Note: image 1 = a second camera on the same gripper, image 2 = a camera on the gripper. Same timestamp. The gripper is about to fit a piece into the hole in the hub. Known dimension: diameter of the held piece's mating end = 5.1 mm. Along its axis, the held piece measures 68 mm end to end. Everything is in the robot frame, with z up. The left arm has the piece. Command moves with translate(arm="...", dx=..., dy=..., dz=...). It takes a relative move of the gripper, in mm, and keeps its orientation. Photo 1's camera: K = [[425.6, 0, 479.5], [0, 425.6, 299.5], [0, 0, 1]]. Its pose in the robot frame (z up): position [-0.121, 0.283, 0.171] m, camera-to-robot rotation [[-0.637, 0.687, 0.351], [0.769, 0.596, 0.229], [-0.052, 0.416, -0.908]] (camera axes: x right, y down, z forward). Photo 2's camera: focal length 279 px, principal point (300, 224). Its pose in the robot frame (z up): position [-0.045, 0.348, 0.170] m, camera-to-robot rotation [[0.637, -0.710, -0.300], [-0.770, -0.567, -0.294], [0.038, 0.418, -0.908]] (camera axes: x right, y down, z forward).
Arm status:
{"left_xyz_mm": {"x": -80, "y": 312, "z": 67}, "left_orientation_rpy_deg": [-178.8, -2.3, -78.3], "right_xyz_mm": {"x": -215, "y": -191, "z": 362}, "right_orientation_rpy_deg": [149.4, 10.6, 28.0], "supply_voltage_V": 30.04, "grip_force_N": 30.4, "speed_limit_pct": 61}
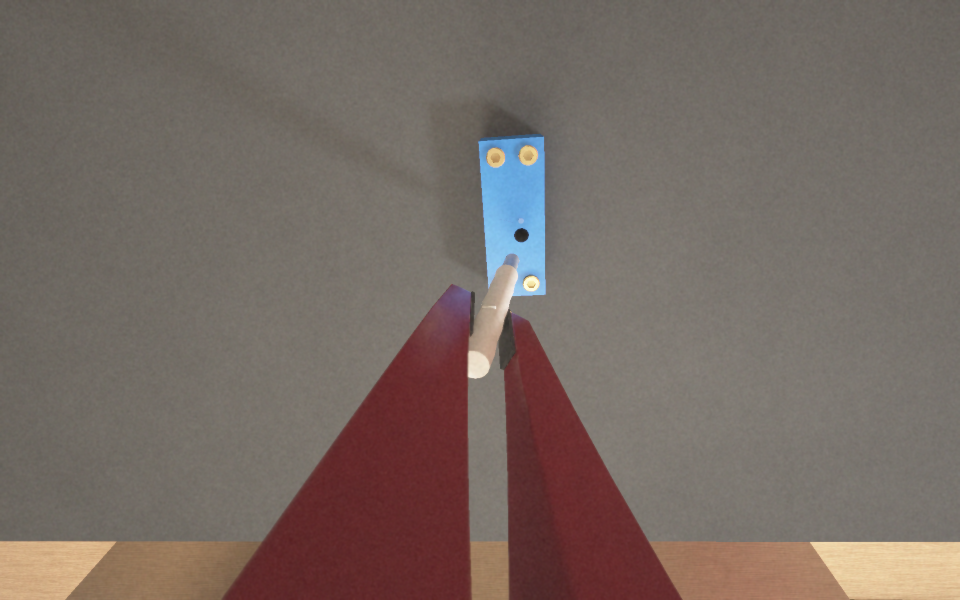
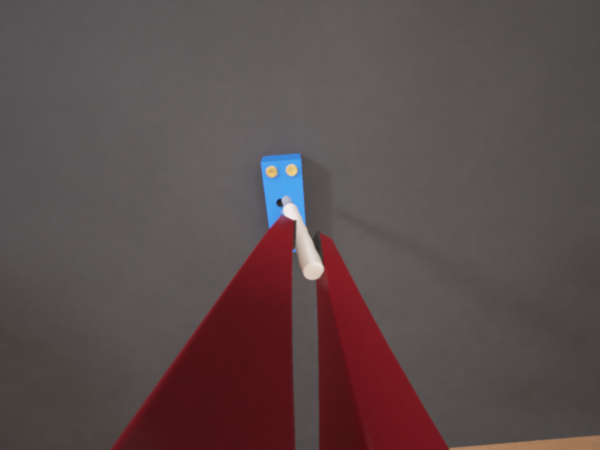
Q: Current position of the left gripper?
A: {"x": -80, "y": 312, "z": 67}

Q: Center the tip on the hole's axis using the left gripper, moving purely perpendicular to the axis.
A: translate(arm="left", dx=-7, dy=-1, dz=0)
